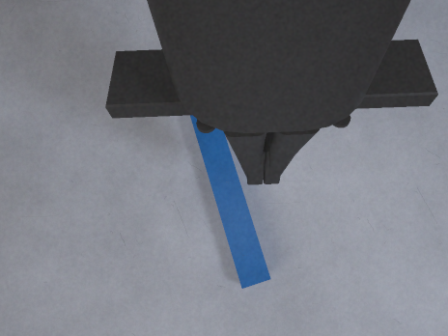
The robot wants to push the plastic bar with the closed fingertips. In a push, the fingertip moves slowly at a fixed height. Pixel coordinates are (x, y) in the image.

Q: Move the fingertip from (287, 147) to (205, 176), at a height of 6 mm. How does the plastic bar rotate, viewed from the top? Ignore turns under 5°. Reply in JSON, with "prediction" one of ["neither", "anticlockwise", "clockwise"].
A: {"prediction": "anticlockwise"}
